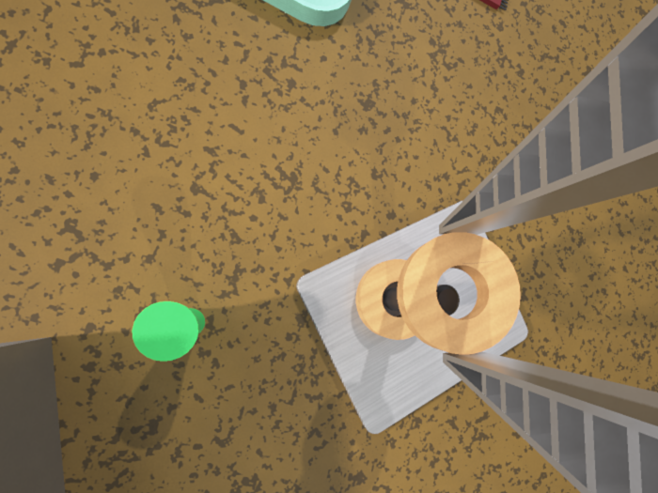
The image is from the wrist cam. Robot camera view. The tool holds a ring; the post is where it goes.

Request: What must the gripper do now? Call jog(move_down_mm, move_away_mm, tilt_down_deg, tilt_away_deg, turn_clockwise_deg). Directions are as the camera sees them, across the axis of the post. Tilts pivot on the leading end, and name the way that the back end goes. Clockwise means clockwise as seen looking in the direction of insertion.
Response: jog(2.6, 1.4, 2, 8, 0)
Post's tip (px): (448, 300)
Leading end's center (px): (452, 293)
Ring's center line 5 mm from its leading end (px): (458, 292)
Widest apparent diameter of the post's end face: 22 px
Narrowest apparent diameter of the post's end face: 20 px
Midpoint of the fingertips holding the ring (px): (458, 292)
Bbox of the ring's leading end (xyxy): [397, 237, 506, 351]
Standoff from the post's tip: 6 mm
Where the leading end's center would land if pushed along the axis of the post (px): (444, 293)
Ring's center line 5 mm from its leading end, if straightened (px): (460, 293)
